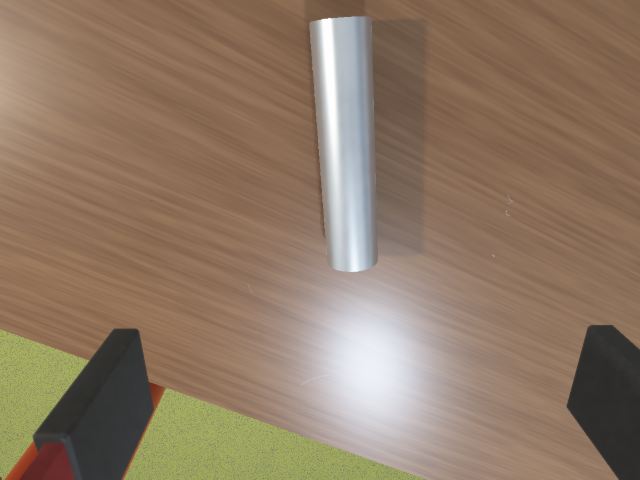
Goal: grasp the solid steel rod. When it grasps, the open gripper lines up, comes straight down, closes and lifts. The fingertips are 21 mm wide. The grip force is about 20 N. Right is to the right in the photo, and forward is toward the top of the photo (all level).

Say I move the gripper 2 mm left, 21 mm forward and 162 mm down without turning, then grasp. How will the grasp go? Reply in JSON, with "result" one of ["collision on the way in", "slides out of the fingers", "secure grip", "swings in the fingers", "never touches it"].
{"result": "secure grip"}
